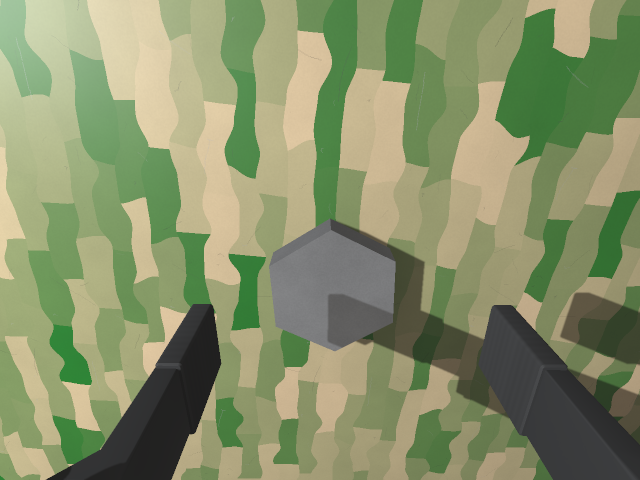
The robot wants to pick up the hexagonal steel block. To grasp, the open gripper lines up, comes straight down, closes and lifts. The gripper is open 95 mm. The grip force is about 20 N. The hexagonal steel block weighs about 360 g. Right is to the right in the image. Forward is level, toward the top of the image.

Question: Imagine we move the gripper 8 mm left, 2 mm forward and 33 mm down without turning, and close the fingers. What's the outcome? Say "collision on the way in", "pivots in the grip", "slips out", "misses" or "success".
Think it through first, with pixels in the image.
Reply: Open fingertips: (220, 283) and (433, 284)
Their height above the table: 23 mm
Way in: clear.
Between the pads: nothing. They close 8 mm short of it.
Answer: misses

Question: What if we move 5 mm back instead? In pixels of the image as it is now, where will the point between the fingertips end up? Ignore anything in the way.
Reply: (350, 347)

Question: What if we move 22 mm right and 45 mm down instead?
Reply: (388, 274)

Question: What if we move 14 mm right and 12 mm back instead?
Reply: (388, 362)

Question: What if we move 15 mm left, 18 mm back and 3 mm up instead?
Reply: (309, 379)
